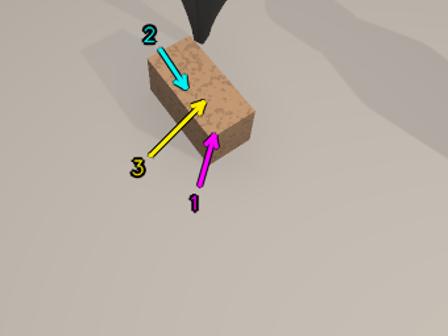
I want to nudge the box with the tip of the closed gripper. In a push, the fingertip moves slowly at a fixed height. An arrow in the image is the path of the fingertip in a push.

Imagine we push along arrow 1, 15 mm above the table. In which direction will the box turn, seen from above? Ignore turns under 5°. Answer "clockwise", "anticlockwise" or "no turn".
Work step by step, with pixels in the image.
The push goes from (199, 185) to (214, 135).
In the image, it goes mostly up.
The center of mass is at (199, 99).
The push's line passes right of the center of mass.
Pushing up, right of the center of mass, turns it counterclockwise.
Answer: anticlockwise
